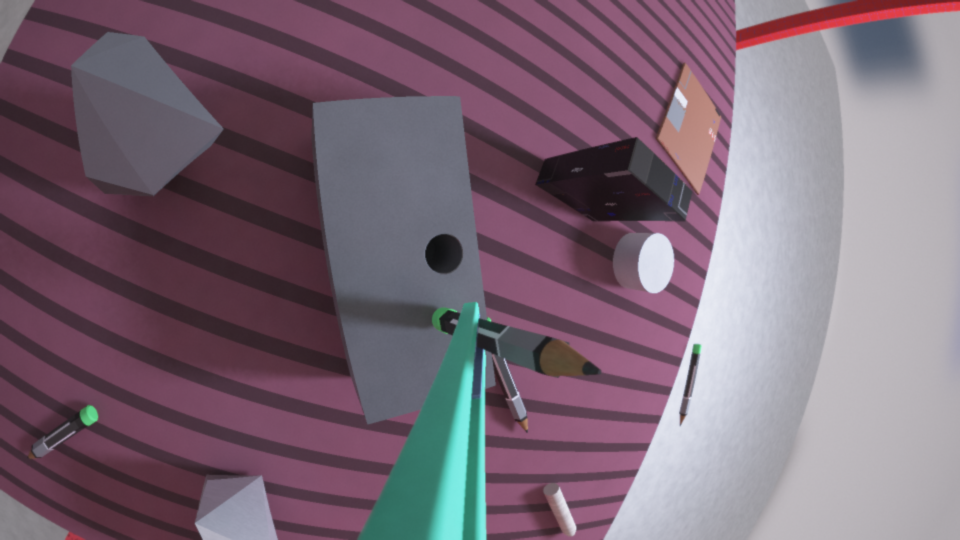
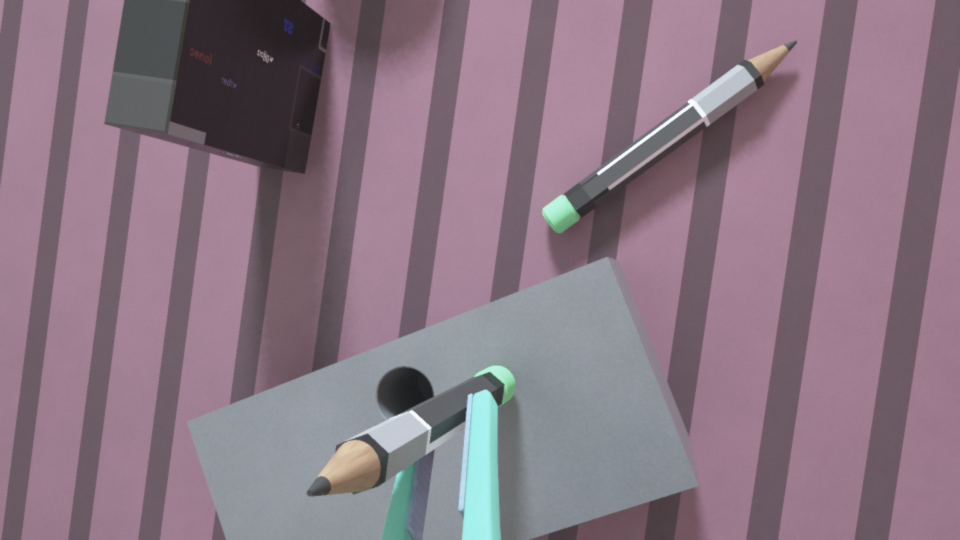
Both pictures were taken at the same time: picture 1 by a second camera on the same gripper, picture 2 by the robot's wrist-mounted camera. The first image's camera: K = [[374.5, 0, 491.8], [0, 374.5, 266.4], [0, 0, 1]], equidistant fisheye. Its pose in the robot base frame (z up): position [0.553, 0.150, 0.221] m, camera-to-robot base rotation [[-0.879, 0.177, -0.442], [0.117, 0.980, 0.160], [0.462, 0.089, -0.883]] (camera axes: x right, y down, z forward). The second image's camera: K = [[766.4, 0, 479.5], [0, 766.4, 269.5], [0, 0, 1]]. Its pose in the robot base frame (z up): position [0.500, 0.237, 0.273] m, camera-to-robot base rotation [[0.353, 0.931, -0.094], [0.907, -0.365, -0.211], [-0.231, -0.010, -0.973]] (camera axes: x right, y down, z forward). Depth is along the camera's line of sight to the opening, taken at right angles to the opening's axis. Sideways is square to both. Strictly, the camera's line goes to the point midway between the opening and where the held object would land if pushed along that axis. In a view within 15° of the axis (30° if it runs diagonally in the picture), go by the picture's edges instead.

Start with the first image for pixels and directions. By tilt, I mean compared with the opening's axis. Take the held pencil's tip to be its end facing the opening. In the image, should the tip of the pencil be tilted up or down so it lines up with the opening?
up
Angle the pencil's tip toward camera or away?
toward
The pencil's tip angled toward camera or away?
away
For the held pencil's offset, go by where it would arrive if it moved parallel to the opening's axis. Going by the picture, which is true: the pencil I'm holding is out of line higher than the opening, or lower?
lower
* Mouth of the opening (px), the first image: (444, 253)
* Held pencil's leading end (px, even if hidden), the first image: (442, 319)
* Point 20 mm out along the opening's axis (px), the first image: (464, 257)
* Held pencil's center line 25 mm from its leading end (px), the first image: (467, 327)
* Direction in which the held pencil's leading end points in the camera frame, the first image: [-0.44, 0.01, 0.90]
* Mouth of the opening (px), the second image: (404, 397)
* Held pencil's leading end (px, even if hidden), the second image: (498, 384)
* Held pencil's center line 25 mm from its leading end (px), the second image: (464, 403)
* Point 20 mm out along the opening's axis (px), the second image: (376, 410)
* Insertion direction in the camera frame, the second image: [0.23, 0.01, 0.97]
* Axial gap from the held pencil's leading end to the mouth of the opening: 1.6 mm
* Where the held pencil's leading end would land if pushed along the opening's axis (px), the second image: (499, 383)
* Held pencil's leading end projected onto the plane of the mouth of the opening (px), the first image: (441, 318)
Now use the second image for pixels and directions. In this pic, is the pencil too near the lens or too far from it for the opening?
Too near
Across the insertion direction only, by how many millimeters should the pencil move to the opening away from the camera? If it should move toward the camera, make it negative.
+24.1 mm
